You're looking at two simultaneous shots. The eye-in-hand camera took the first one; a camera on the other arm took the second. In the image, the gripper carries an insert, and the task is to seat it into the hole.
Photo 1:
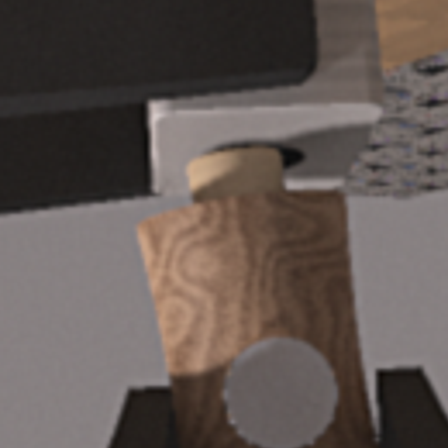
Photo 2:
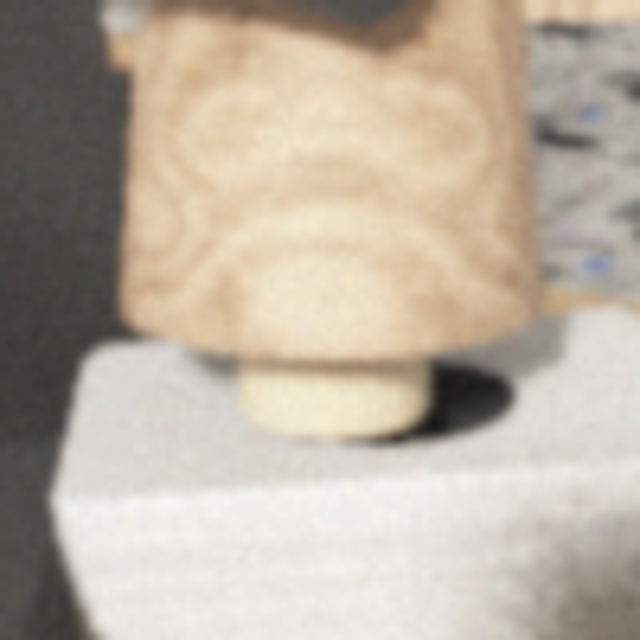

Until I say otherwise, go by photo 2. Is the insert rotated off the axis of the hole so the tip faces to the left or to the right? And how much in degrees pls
left, 3.9 deg
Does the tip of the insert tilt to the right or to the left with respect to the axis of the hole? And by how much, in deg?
left, 3.9 deg
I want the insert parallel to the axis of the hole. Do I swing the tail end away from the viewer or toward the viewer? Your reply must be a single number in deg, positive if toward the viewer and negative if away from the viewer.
5.1
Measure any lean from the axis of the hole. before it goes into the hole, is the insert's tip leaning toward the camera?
yes
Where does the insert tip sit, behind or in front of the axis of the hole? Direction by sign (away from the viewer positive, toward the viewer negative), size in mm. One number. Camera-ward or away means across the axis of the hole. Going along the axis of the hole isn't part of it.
-3
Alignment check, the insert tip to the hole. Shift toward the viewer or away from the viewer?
away
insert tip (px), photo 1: (233, 158)
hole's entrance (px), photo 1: (249, 160)
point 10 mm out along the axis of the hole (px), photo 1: (255, 232)
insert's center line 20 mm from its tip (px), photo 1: (256, 308)
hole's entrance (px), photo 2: (404, 401)
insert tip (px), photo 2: (333, 409)
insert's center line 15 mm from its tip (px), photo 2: (332, 185)
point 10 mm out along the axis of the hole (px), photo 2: (393, 258)
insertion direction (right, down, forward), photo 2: [0.08, 0.97, 0.24]
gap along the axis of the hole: 1 mm
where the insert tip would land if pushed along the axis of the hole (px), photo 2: (334, 421)
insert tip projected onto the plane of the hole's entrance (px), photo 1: (232, 152)
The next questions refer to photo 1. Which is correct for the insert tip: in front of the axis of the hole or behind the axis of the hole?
in front
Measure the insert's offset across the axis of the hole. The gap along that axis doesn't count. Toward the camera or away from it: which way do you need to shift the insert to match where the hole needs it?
Away
